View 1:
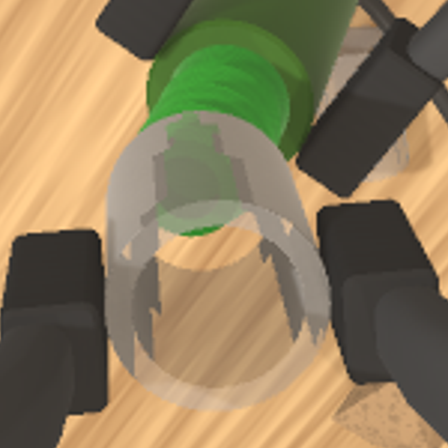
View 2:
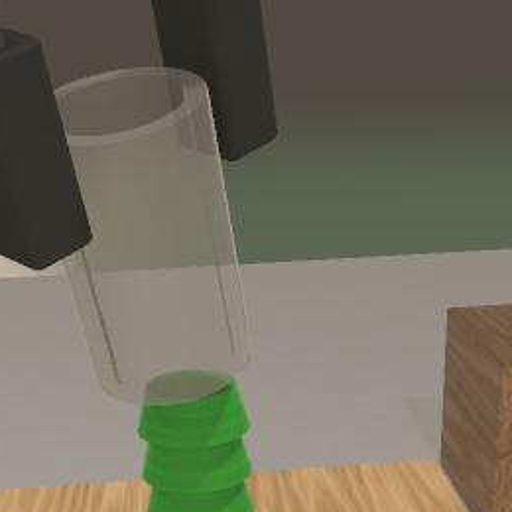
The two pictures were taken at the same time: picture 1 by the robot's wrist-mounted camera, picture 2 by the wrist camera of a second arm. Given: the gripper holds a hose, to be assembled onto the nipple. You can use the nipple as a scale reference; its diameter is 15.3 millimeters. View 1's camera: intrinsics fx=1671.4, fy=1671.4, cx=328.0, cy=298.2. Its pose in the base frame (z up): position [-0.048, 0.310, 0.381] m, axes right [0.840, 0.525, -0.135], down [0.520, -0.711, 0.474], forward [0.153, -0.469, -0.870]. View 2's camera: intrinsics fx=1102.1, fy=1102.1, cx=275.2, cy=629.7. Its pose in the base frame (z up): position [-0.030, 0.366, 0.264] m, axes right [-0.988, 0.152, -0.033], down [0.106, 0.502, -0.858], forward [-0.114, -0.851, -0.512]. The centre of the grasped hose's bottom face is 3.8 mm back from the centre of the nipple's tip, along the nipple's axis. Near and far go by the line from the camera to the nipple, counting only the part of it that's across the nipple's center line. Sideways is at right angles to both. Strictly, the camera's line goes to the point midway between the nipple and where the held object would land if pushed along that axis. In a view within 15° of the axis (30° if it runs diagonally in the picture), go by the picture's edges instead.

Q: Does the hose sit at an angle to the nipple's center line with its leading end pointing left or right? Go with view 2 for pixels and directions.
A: Right
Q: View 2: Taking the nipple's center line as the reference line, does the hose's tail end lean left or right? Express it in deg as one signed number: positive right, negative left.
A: -7
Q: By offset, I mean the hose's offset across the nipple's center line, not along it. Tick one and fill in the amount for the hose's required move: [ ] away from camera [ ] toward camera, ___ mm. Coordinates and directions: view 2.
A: Away from camera, 2 mm
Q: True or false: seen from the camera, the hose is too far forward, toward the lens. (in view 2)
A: True
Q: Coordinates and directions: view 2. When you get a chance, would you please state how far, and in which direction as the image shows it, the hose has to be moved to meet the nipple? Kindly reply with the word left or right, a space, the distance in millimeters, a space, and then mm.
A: right 2 mm
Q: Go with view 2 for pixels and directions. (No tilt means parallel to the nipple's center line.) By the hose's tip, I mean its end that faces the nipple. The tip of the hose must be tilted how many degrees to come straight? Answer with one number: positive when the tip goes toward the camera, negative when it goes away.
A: +15°
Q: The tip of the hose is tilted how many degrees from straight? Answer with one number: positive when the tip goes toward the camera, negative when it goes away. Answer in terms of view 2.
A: -15°
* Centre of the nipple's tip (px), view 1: [186, 188]
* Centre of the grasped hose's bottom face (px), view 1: [201, 202]
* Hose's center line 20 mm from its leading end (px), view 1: [211, 263]
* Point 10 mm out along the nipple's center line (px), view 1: [166, 228]
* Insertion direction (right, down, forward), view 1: [0.13, -0.47, 0.87]
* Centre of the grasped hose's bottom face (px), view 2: [174, 360]
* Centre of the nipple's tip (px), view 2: [190, 383]
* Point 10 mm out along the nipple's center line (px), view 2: [185, 307]
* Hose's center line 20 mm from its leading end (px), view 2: [139, 211]
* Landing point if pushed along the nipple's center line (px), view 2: [176, 388]
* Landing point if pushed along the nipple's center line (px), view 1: [208, 187]
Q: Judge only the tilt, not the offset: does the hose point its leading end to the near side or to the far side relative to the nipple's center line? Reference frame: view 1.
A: Far side
